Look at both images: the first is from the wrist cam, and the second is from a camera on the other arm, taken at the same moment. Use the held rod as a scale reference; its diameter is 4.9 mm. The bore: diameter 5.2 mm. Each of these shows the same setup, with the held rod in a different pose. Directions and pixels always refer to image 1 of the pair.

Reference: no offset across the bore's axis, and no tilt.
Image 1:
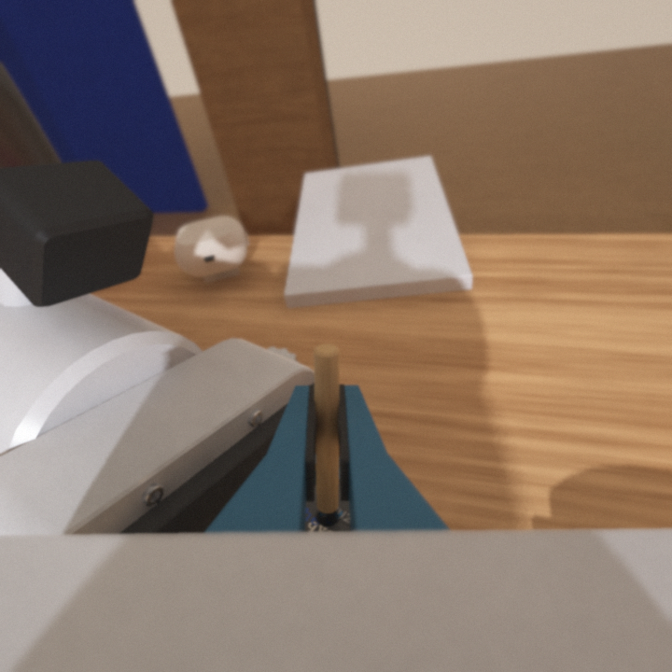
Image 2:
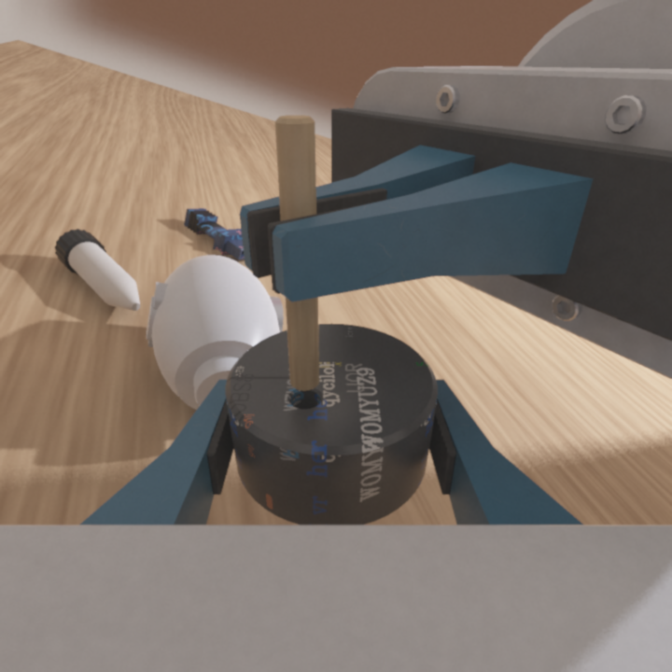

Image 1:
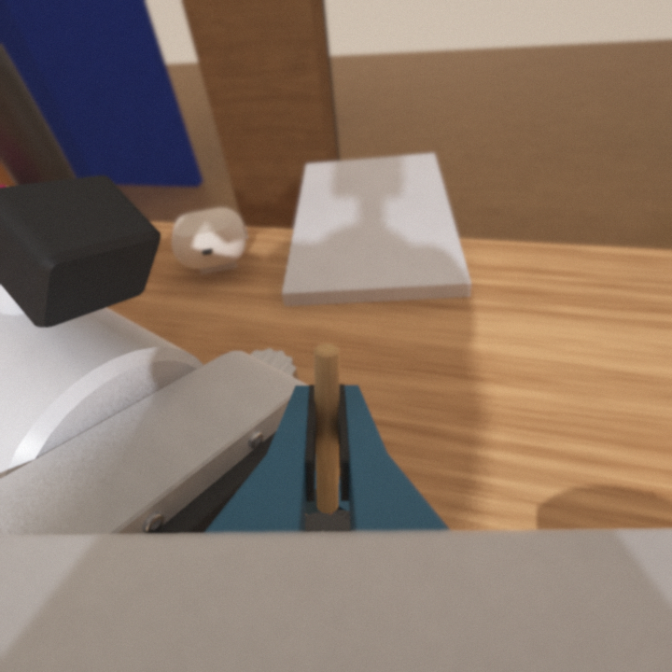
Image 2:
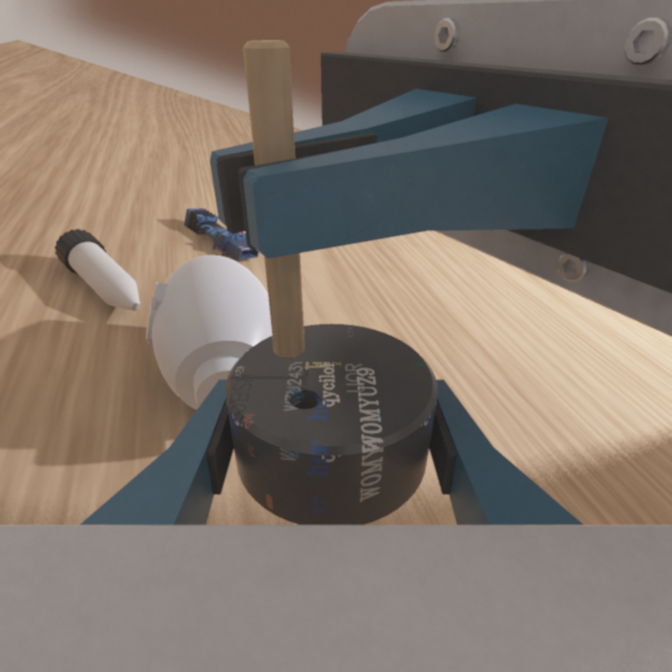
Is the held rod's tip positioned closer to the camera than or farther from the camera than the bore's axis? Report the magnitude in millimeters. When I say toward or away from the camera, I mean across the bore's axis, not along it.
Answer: farther, 2.6 mm
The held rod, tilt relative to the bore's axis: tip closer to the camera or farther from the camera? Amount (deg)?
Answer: closer, 2°
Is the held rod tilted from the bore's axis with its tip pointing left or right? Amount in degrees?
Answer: right, 3°
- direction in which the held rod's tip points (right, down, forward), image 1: [0.00, 0.90, 0.44]
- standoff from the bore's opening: 10.6 mm
